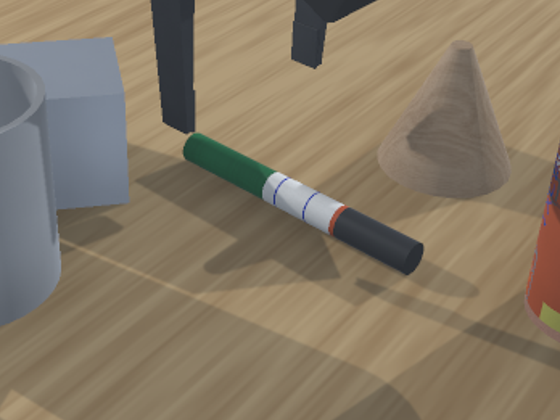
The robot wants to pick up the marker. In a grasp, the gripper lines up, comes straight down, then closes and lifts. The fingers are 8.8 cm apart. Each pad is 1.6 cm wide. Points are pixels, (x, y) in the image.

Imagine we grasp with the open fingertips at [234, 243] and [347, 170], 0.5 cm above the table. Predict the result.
It's held firmly, and lifts cleanly.
